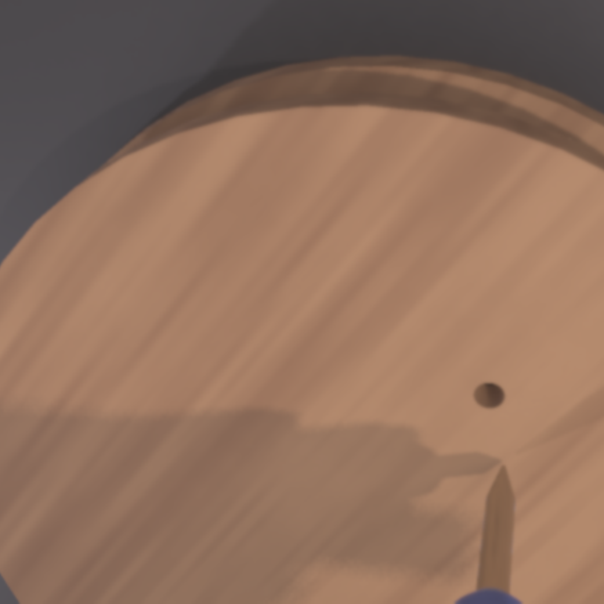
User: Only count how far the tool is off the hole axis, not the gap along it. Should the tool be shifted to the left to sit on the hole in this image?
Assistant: Yes

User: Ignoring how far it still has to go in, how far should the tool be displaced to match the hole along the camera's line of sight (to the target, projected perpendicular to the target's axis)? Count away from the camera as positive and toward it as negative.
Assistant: -11.8 mm

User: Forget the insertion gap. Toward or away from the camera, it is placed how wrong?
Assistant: Too far away from the camera

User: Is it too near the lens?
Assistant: No
